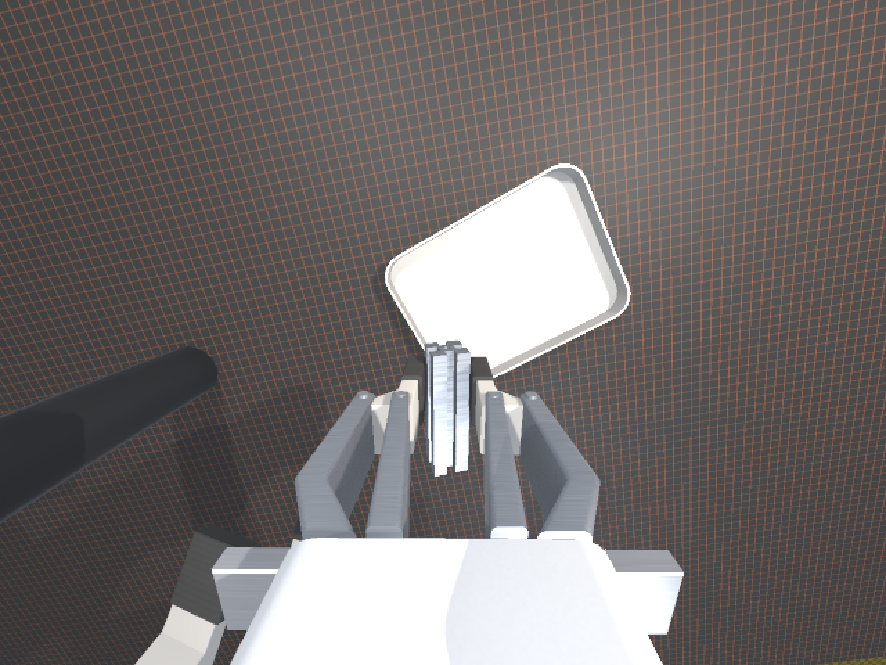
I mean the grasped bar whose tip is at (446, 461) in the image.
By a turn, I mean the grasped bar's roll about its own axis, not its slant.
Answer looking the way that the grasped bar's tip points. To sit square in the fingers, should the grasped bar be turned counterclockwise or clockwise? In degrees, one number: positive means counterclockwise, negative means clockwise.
-17
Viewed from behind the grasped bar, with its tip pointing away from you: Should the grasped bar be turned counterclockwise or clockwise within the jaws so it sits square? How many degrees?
clockwise, 17°
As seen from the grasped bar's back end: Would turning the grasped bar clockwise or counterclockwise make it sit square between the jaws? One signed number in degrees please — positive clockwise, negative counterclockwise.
17
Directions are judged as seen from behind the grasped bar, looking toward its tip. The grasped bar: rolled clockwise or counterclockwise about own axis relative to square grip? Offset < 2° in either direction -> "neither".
counterclockwise
